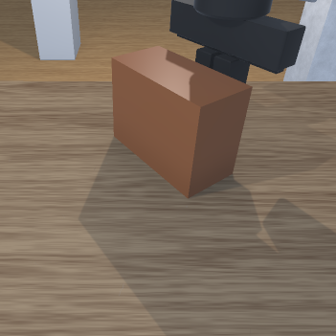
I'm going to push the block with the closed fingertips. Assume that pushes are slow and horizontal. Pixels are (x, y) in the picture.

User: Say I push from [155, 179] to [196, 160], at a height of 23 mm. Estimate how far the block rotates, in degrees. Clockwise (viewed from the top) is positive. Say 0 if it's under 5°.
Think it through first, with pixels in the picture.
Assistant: In the picture, it goes mostly right.
The center of mass is at [171, 115]. Projected to the push's height, it's at [170, 136].
The push's line passes below the center of mass.
Pushing right, below the center of mass, turns it counterclockwise.
Answer: -27
